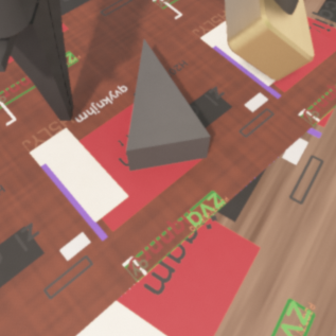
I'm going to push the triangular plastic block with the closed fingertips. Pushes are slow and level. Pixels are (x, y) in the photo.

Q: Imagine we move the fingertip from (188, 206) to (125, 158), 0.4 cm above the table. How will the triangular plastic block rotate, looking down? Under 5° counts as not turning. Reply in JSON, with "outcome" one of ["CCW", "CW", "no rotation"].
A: {"outcome": "CW"}
